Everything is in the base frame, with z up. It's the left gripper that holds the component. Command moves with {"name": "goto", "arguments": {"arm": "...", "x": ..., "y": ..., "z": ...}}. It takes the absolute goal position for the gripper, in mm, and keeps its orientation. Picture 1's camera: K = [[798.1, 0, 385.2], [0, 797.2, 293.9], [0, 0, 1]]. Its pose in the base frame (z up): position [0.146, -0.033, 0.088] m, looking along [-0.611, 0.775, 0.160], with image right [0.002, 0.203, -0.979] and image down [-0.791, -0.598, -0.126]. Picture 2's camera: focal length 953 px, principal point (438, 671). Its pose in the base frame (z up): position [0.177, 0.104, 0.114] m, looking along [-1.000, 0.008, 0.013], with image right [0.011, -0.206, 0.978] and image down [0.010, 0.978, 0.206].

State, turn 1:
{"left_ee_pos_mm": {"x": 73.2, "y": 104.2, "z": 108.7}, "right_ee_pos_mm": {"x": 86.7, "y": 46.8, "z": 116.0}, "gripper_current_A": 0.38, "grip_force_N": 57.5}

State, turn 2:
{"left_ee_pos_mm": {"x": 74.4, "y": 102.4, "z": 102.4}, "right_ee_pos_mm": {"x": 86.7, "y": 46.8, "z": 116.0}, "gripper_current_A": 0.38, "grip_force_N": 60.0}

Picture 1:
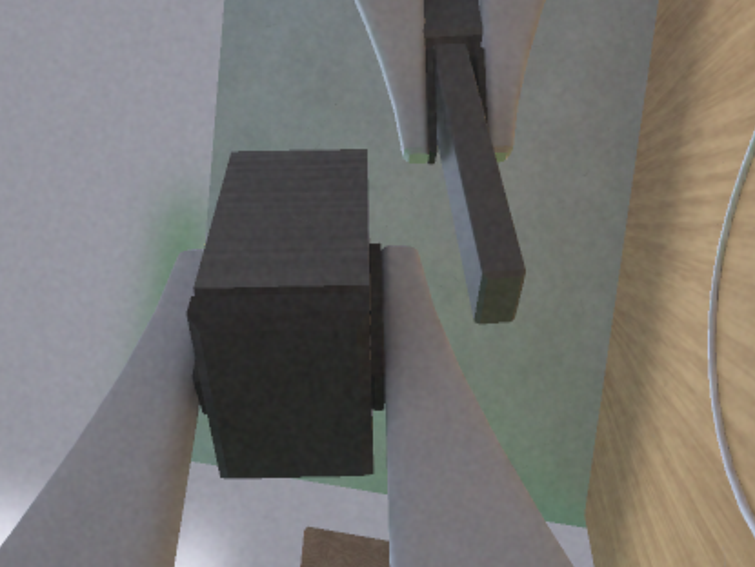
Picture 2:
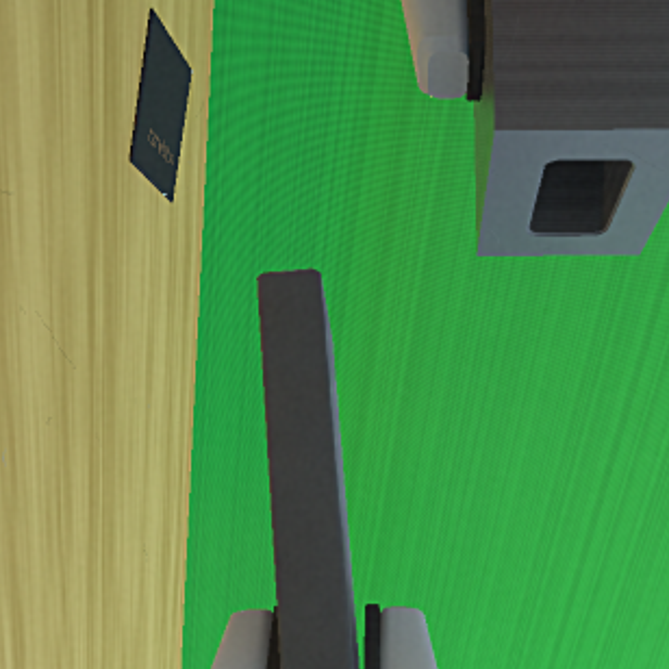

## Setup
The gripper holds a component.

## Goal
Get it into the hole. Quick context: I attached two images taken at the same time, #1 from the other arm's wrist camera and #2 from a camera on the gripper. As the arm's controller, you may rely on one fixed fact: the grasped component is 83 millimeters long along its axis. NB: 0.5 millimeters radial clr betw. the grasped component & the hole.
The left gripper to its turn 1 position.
{"name": "goto", "arguments": {"arm": "left", "x": 73.2, "y": 104.2, "z": 108.7}}
